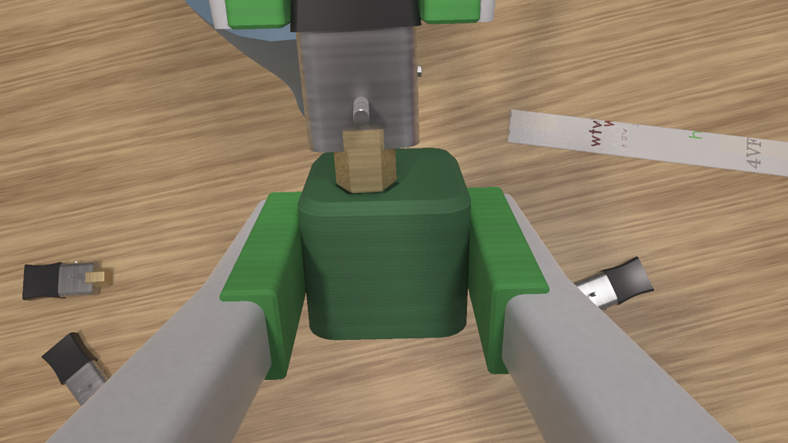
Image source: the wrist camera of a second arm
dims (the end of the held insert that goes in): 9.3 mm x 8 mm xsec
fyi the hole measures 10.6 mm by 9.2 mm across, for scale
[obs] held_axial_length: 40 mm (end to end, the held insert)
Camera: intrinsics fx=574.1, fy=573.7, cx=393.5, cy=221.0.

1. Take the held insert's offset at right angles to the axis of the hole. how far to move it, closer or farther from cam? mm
farther, 3.7 mm
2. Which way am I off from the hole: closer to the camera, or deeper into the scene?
Closer to the camera.
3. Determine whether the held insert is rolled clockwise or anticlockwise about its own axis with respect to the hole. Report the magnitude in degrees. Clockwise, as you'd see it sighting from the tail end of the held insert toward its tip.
Anticlockwise, 2 deg
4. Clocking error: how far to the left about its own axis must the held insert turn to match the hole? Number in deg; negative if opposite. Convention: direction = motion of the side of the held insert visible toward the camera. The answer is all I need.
2
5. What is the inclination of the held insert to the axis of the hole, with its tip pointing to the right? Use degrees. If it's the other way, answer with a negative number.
1
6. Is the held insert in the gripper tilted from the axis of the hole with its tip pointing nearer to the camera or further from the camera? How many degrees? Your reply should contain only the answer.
Further, 1 deg
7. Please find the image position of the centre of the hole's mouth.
[367, 182]
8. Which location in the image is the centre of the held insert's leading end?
[366, 183]
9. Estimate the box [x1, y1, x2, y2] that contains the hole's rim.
[336, 172, 398, 193]
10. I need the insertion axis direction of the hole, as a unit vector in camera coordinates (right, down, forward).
[0.02, 0.91, 0.41]
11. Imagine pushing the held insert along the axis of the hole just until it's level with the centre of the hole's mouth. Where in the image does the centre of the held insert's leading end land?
[367, 190]
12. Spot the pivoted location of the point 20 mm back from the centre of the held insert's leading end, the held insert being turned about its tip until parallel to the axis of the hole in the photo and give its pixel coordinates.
[360, 48]
